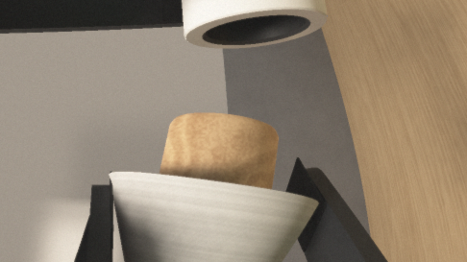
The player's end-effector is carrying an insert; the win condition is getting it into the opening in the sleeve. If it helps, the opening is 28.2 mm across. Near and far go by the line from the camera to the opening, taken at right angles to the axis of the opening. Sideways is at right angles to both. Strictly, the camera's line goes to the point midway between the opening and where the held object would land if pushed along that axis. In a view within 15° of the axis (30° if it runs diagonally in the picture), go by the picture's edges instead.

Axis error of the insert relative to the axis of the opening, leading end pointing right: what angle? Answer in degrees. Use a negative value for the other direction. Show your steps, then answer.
Leading end at (224, 129)
30 mm back along its center line: (201, 247)
If it were straight, that would be at (225, 244)
The difference has a component of 21.6 px left
At about 4.11 px/mm, that's 21.6 / 4.11 = 5.3 mm
Its tail end leans asin(5.3 / 30) = 10° that way, so its leading end points right
Answer: 10
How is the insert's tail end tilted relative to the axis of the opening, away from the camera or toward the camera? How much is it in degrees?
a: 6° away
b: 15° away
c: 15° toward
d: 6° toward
c
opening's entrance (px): (256, 32)
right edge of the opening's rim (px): (306, 25)
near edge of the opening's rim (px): (257, 17)
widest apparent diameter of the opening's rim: 101 px
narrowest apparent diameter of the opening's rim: 25 px
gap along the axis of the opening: 25.2 mm
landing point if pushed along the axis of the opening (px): (218, 32)
